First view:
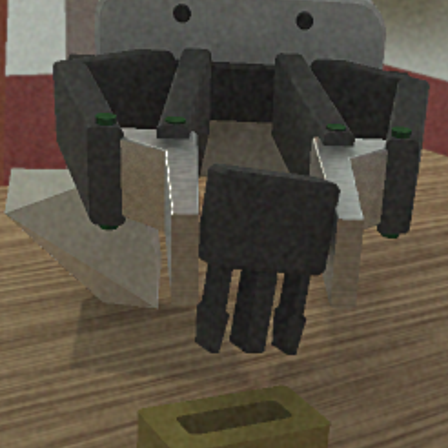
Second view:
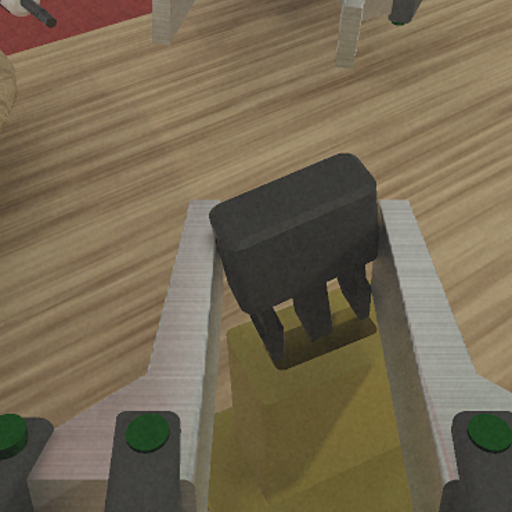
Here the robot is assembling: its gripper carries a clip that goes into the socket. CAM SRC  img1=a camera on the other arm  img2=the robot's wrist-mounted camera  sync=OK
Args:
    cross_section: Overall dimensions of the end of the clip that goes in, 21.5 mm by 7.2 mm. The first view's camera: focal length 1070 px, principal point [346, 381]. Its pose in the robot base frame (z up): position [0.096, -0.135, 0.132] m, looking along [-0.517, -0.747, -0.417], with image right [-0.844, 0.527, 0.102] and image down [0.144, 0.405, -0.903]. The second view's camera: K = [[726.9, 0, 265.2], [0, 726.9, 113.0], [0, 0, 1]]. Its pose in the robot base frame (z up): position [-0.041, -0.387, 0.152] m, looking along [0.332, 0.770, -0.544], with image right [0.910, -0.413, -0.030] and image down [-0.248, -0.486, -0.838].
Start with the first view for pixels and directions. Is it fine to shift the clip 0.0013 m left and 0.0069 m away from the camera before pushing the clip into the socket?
No. That move goes the wrong way. Swing the clip's top 6 degrees left and 8 degrees towards the camera, pivoting on its lower end. Shift the clip 0.0013 m left and 0.0069 m towards the camera. Then push it straight in.
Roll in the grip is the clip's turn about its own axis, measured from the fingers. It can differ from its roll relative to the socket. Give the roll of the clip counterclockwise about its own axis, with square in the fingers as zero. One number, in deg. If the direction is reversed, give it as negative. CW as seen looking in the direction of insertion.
24
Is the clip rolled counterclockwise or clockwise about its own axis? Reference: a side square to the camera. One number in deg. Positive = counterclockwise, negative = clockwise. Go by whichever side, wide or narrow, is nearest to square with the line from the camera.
29
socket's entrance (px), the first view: [234, 416]
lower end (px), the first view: [246, 348]
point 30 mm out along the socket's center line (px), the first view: [244, 273]
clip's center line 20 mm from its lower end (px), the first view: [263, 250]
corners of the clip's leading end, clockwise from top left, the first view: [194, 341], [279, 344], [296, 355], [209, 352]
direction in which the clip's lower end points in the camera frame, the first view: [-0.19, 0.94, 0.27]
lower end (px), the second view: [314, 323]
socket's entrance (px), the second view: [320, 336]
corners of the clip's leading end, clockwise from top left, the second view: [258, 330], [351, 286], [370, 316], [274, 362]
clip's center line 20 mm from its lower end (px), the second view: [302, 255]
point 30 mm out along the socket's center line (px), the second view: [322, 222]
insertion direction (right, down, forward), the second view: [0.03, 0.84, 0.54]
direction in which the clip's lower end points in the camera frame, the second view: [0.14, 0.75, 0.65]
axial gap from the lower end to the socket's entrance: 0.0118 m
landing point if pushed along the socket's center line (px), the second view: [313, 365]
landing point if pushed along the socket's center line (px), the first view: [242, 401]
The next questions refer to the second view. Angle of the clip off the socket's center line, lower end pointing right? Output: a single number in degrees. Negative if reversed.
6
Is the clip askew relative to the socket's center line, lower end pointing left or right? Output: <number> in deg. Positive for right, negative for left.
6
